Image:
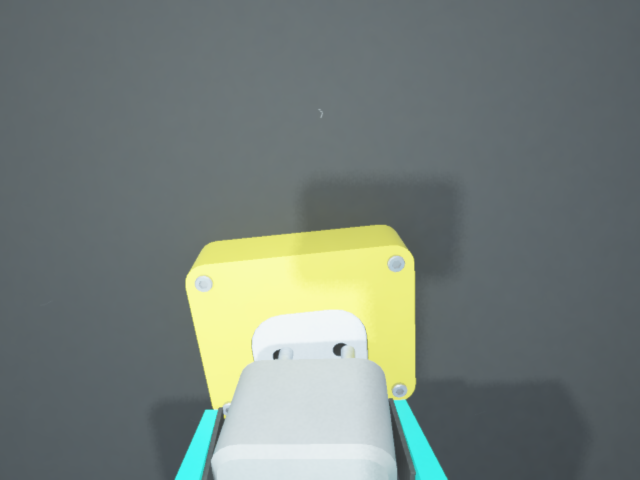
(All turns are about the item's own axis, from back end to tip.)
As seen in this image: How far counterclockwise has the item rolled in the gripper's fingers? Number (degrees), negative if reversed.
3

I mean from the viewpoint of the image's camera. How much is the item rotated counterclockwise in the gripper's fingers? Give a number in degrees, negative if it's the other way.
3

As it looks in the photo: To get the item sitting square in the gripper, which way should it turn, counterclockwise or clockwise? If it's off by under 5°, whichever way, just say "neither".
neither
